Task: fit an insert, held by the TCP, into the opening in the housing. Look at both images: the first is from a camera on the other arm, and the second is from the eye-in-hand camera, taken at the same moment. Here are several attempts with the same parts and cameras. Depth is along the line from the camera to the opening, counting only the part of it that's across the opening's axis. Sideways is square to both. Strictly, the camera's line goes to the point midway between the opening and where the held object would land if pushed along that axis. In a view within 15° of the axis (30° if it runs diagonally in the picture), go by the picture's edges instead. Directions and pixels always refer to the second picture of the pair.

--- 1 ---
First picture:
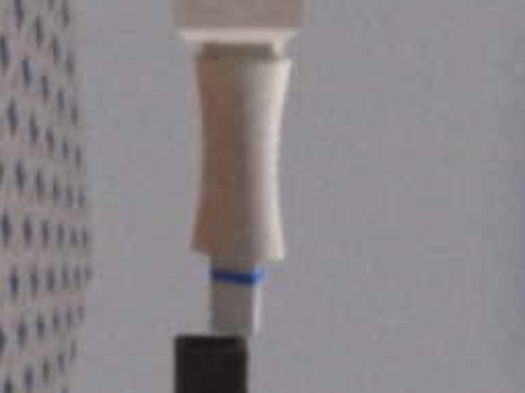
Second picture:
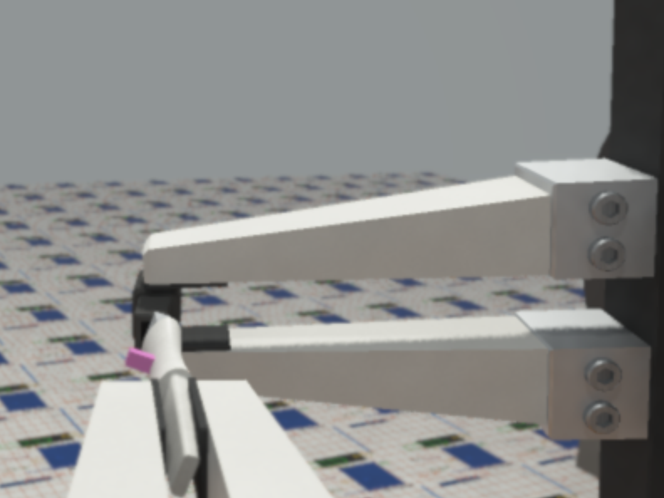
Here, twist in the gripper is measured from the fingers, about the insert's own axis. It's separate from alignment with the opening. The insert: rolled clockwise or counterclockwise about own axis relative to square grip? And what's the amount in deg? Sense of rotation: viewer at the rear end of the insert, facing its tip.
20° clockwise
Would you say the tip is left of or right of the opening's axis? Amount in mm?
0.9 mm right
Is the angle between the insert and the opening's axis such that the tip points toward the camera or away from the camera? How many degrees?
2° away
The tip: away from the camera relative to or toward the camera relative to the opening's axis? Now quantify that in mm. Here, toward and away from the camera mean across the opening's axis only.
2.8 mm toward
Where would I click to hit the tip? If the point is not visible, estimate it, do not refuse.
(157, 326)
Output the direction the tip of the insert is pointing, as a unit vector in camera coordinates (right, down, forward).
[0.00, -0.18, 0.98]

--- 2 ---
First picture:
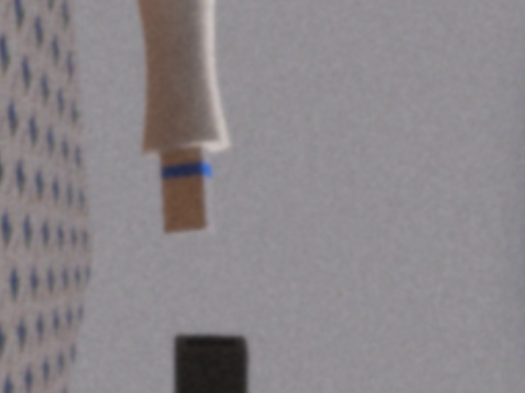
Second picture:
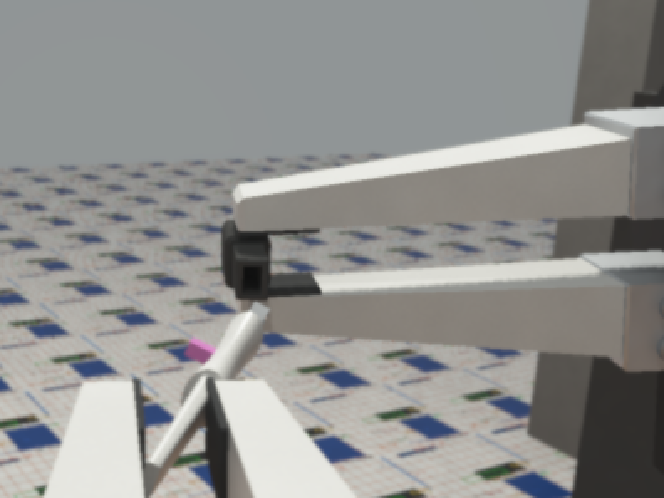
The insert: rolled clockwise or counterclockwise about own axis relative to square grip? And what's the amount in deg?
18° clockwise
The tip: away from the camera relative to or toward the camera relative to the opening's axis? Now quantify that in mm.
2.4 mm away
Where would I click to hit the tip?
(258, 316)
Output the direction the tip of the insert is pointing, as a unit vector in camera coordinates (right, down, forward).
[0.41, -0.25, 0.88]

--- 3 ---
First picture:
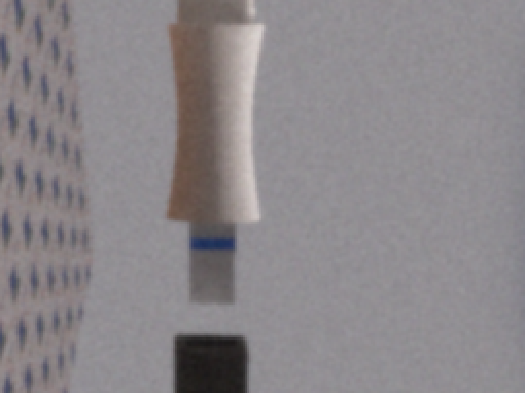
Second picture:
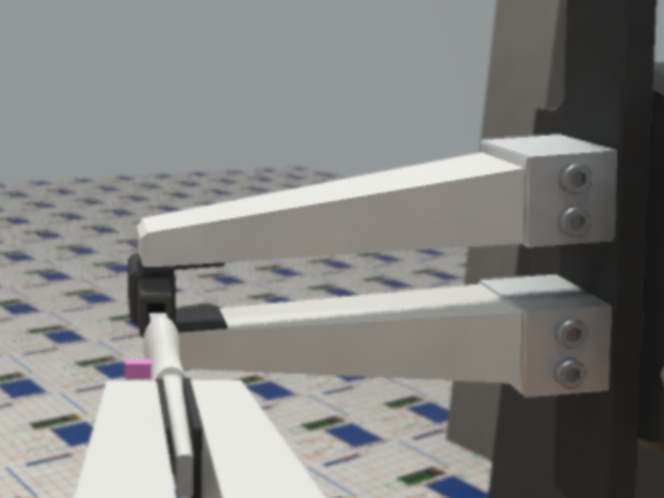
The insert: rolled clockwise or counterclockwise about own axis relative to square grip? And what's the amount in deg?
0°
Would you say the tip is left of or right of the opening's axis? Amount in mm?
0.0 mm
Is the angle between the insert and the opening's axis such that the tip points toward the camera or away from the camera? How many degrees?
0°
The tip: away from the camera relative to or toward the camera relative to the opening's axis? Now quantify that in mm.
0.0 mm
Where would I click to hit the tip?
(157, 326)
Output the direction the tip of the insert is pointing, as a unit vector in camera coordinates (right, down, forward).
[0.00, -0.18, 0.98]

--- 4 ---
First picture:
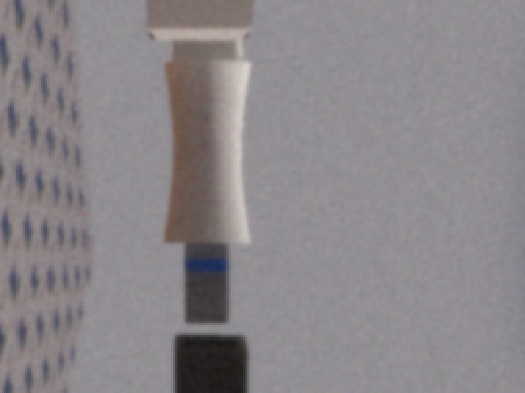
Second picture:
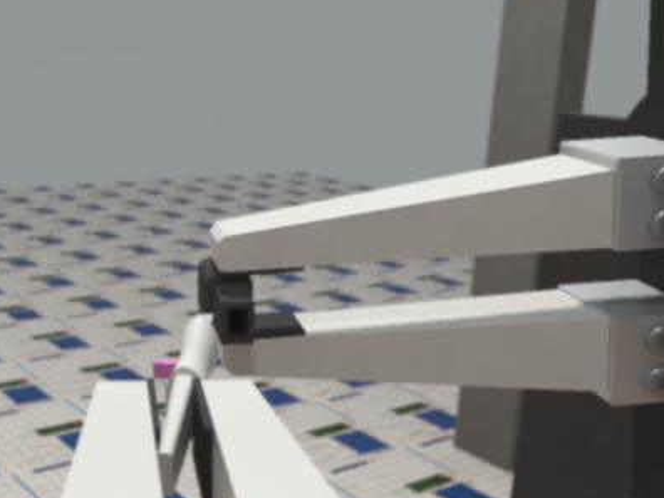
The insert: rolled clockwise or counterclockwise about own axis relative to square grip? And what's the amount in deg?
3° counterclockwise
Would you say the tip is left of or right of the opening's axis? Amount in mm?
5.4 mm left
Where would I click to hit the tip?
(205, 327)
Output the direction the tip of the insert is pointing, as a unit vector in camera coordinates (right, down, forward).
[0.20, -0.18, 0.96]

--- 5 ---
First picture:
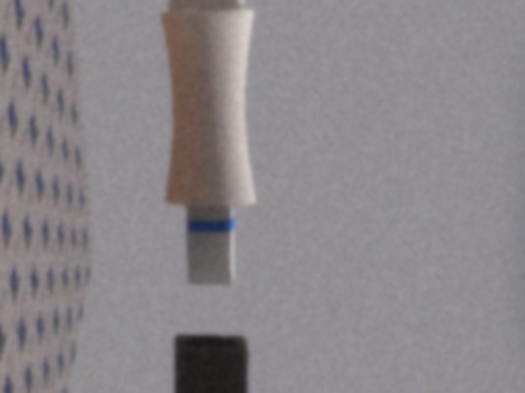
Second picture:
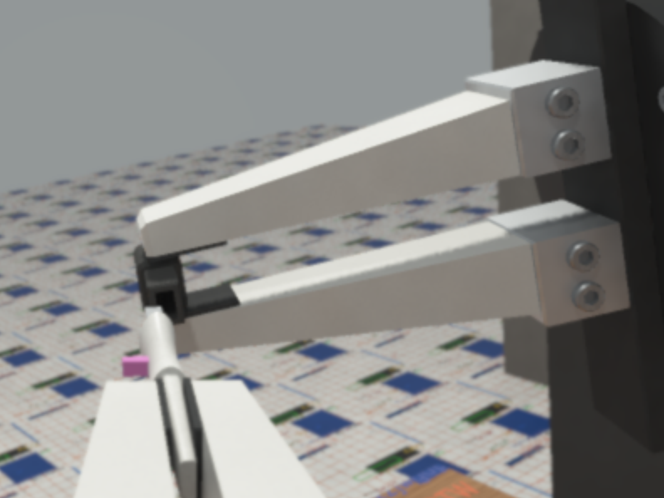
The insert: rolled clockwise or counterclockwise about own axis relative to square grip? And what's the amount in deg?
0°
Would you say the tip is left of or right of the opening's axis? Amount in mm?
2.9 mm left
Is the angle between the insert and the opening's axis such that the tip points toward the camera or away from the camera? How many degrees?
2° toward
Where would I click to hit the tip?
(152, 320)
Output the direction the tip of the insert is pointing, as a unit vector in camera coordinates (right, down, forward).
[-0.03, -0.22, 0.98]
